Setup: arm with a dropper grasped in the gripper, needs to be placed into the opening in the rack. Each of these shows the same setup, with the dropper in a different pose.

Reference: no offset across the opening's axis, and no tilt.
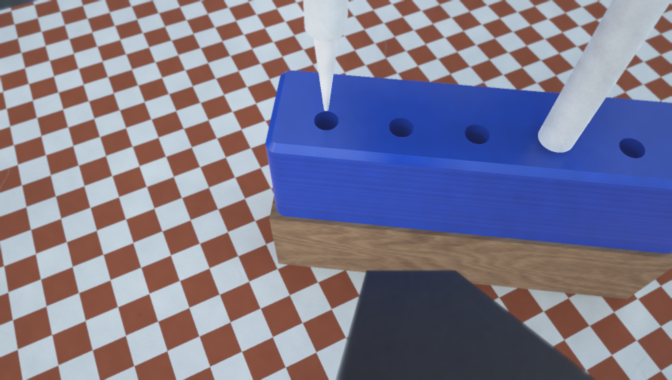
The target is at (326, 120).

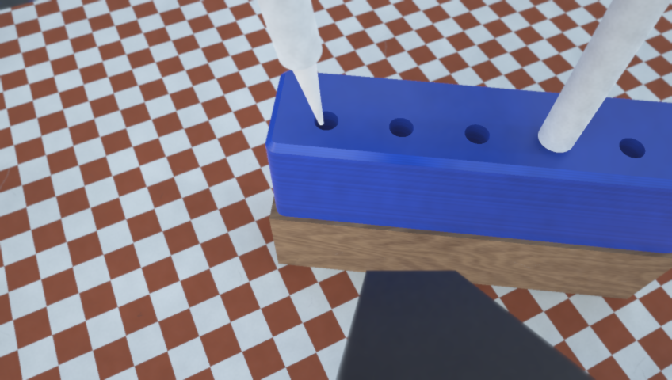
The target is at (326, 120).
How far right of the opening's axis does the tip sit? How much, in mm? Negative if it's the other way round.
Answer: -1.2
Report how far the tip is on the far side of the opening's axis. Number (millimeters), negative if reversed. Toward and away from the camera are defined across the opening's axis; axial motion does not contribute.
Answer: -5.7
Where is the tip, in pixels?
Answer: (321, 123)
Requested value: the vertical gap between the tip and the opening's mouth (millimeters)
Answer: 6.0

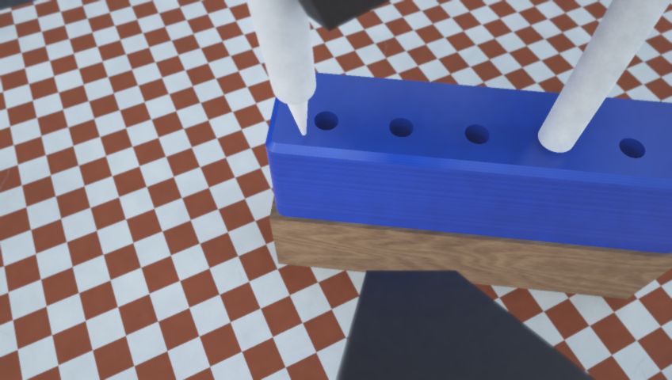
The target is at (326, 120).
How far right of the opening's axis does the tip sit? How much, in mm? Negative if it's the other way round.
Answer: -5.6
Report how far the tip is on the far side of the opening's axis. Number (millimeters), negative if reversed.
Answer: -5.1
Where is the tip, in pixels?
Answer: (303, 133)
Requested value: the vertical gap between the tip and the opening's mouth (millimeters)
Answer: 1.6

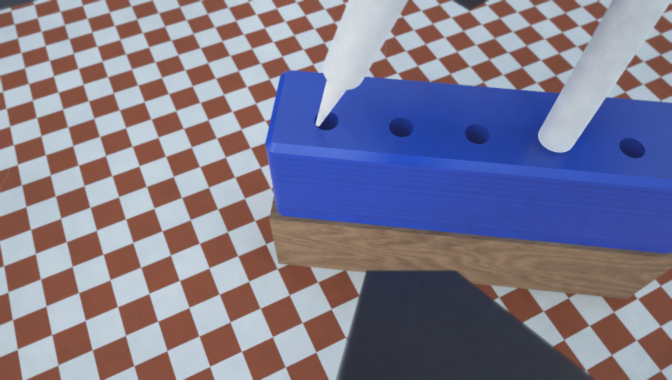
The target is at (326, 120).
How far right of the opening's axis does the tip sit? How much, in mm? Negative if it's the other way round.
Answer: -2.1
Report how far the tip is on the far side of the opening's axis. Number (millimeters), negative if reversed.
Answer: -2.0
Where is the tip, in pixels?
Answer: (317, 124)
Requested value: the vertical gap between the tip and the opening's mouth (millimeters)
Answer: 1.0

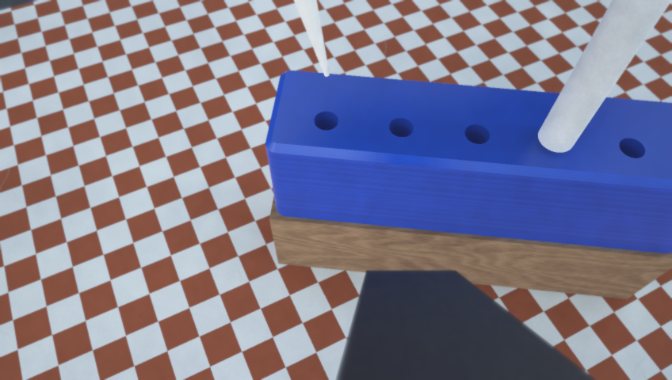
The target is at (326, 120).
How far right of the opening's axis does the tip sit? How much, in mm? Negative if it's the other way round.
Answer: +0.2
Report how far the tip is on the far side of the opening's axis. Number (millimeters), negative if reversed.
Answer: +1.1
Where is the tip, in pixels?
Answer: (327, 75)
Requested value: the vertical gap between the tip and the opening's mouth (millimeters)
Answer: 14.6
